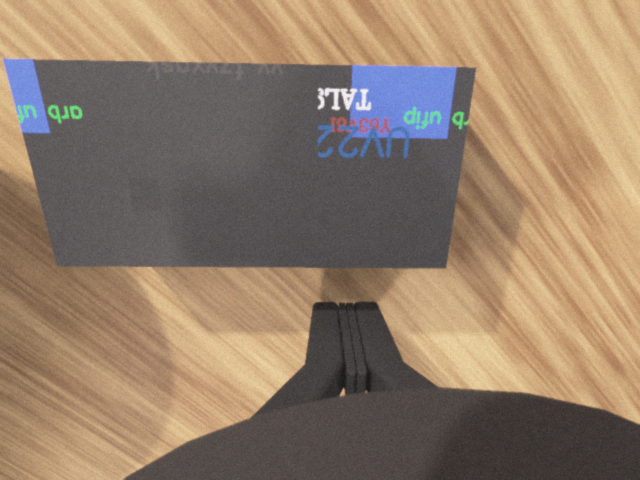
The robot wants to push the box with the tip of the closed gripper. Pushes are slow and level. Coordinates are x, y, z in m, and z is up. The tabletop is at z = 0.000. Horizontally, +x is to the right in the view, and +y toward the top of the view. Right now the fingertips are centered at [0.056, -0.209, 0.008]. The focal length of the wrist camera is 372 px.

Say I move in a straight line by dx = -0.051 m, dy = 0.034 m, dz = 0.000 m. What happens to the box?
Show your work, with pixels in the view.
The push goes from [345, 315] to [160, 209].
In the view, it goes mostly left.
The center of mass is at [257, 164]. Projected to the push's height, it's at [261, 160].
The push's line passes below the center of mass.
Pushing left, below the center of mass, turns it clockwise.
Answer: It slides, and turns clockwise by about 15° (seen from above).
